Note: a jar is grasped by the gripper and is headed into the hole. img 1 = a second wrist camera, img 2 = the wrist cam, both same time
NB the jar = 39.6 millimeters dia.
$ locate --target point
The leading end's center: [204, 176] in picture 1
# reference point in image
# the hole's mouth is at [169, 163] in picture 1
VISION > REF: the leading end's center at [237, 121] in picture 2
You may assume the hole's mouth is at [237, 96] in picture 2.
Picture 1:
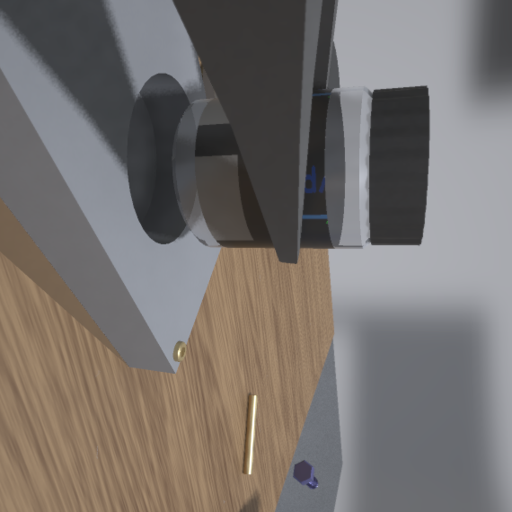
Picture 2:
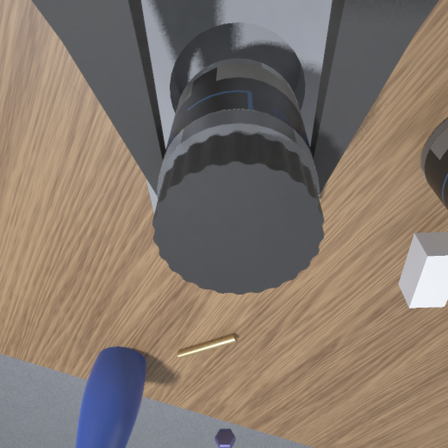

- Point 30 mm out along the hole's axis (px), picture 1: [276, 172]
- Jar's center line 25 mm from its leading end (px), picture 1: [291, 173]
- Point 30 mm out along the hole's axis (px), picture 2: [237, 152]
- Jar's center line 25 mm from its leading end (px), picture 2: [237, 161]
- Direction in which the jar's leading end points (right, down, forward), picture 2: [0.01, -0.70, 0.71]
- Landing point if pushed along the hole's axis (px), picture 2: [237, 106]
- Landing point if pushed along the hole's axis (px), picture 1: [173, 173]

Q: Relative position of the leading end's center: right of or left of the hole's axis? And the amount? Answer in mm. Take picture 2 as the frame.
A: 0.1 mm right

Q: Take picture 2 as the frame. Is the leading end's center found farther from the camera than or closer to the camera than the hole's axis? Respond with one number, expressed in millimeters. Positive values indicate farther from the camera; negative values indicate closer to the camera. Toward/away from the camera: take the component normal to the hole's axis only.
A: 3.6

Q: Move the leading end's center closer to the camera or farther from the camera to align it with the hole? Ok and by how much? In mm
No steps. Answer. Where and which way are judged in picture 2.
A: 3.6 mm closer

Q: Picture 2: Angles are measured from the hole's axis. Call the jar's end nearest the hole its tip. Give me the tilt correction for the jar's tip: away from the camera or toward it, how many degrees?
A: Toward the camera, 8°

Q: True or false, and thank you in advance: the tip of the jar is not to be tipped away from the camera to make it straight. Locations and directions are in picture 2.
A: True

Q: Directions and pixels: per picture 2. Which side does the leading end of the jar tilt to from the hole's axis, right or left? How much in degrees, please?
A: 0 deg

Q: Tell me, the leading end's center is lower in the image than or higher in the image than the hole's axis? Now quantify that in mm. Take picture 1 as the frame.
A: 2.7 mm lower

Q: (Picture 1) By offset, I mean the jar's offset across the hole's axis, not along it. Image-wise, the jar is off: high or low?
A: Low
